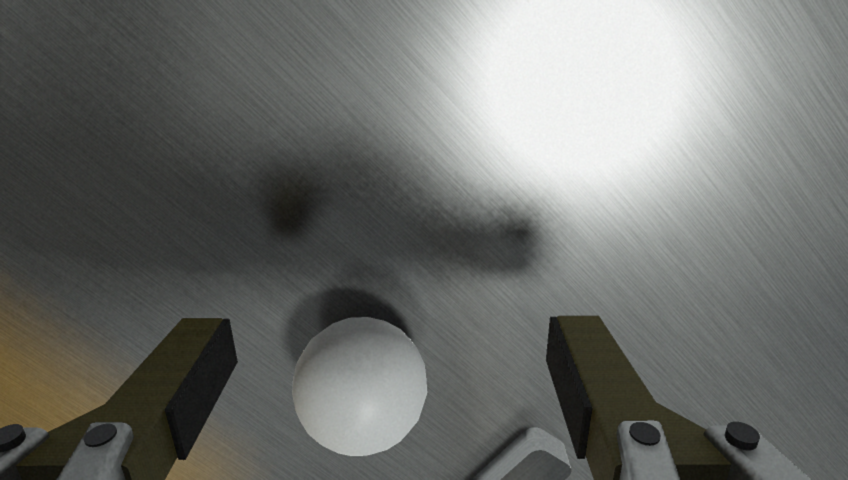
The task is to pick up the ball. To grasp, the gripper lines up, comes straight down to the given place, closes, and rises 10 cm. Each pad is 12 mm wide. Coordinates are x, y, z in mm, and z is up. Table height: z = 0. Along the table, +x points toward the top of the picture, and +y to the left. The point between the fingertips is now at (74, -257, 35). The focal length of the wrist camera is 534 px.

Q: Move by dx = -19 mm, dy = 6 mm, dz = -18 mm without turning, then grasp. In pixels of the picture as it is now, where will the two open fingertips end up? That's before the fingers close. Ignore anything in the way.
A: (244, 361) and (505, 360)

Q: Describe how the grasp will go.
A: It's held firmly, and lifts cleanly.

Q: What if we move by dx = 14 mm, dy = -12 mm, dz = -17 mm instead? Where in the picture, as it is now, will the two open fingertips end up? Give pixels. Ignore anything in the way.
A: (297, 253) and (586, 251)

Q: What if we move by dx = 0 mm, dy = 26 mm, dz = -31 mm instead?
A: (181, 276) and (434, 274)
